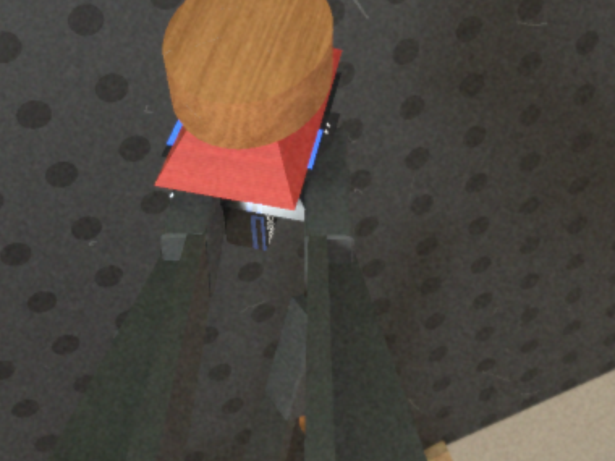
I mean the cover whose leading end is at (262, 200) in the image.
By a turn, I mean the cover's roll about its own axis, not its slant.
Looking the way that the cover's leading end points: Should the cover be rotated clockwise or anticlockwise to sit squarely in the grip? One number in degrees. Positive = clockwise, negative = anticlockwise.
-12
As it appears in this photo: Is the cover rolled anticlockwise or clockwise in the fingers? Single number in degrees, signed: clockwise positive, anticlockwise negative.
12
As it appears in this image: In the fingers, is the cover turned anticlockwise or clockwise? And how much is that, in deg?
12° clockwise
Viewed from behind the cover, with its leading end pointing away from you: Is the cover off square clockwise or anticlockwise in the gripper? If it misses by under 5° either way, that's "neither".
clockwise
